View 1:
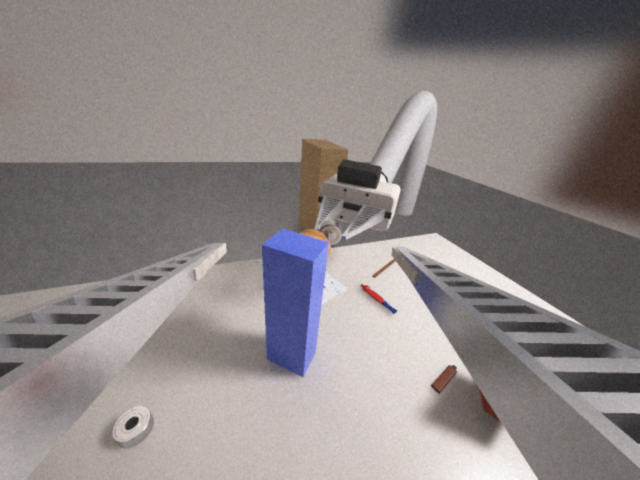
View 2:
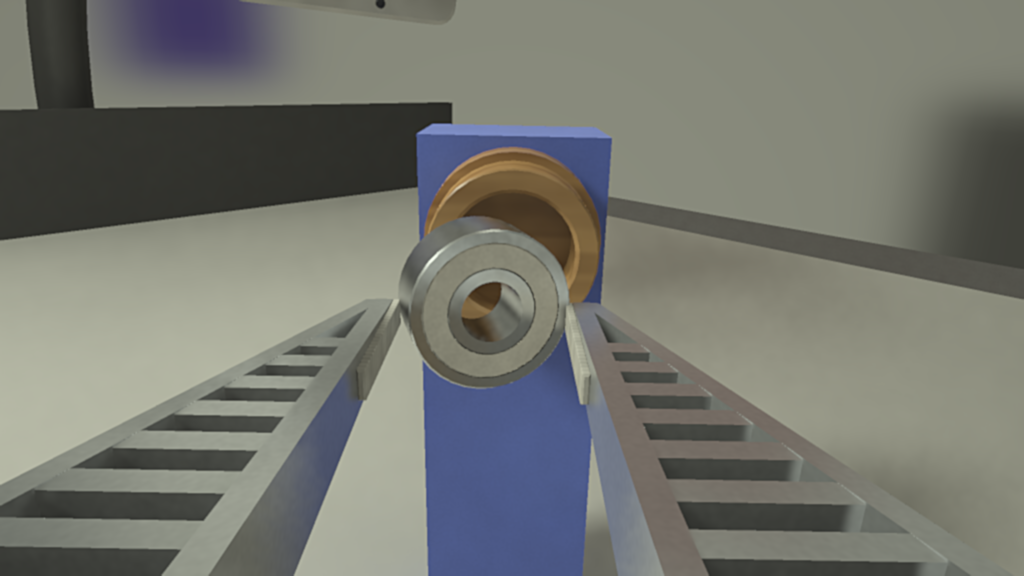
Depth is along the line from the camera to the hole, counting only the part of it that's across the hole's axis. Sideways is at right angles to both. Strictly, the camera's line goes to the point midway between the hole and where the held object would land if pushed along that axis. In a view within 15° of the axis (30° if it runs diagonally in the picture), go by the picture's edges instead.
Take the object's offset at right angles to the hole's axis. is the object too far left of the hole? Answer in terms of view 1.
no
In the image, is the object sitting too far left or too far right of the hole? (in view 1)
Right
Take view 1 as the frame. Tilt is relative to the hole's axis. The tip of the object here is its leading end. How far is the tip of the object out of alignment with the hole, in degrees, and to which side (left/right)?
15.8 degrees, right
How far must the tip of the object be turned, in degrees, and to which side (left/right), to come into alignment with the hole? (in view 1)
15.8 degrees, left
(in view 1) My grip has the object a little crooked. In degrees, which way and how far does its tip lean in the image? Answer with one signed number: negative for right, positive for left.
-15.8°
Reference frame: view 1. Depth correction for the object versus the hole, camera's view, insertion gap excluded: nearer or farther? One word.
farther
